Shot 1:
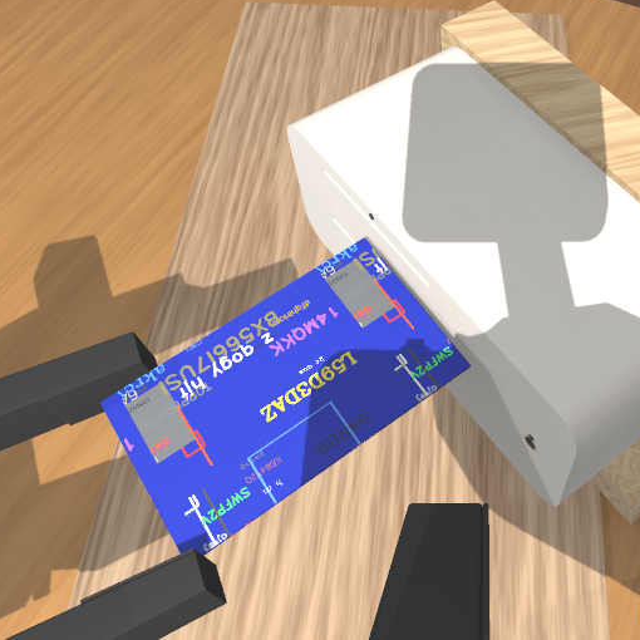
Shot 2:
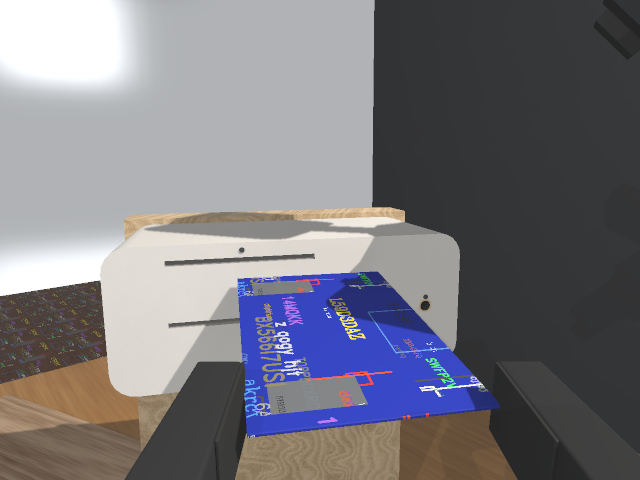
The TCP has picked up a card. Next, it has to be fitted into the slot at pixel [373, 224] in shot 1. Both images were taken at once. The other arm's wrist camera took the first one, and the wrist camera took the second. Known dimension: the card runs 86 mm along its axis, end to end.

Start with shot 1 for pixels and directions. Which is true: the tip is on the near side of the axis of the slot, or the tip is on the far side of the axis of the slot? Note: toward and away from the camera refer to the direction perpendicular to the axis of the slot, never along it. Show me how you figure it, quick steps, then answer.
Tip at (415, 298), slot at (373, 224)
Gap along the axis ≈ 3.1 mm
Pushed straight in, it lands at (423, 293)
Its miss has a component of 8.1 px to the near side
Scale that way ≈ 1.06 px/mm
Offset = 8.1 / 1.06 = 7.6 mm
=> near side
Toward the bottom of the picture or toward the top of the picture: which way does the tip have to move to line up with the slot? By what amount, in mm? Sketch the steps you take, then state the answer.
Tip at (415, 298), slot at (373, 224)
Gap along the axis ≈ 3.1 mm
Pushed straight in, it lands at (423, 293)
Its miss has a component of 84.8 px toward the bottom of the picture
Scale that way ≈ 3.45 px/mm
Offset = 84.8 / 3.45 = 24.6 mm
=> up, 24.6 mm
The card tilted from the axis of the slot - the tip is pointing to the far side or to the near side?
near side
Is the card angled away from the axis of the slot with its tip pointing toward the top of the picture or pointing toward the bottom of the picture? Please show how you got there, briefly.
Tip at (415, 298)
50 mm back along its center line: (263, 399)
If it were straight, that would be at (260, 394)
The difference has a component of 6.9 px toward the bottom of the picture
At about 3.75 px/mm, that's 6.9 / 3.75 = 1.8 mm
Its back end leans asin(1.8 / 50) = 2° that way, so its tip points toward the top of the picture
=> up
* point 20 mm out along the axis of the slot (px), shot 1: (314, 257)
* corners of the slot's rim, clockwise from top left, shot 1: (322, 167), (428, 283), (428, 287), (323, 172)
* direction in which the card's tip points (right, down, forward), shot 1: [0.80, -0.54, 0.26]
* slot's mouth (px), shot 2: (242, 260)
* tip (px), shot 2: (309, 275)
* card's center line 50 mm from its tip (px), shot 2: (340, 337)
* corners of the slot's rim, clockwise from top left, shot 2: (165, 261), (313, 253), (314, 258), (165, 266)
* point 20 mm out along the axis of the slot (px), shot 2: (245, 272)
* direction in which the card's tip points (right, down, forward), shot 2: [-0.19, -0.27, 0.94]
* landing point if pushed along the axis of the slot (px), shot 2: (307, 273)
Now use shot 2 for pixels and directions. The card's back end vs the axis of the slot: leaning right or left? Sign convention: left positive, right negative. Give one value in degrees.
+2
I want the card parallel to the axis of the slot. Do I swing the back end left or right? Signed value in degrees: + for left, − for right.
-2
